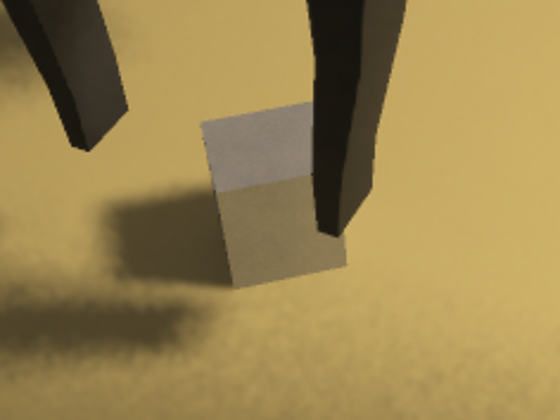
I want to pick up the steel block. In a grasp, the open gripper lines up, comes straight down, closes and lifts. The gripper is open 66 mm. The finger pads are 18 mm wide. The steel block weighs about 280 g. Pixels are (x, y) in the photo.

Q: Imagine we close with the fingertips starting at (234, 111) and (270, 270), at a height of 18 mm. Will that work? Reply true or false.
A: true
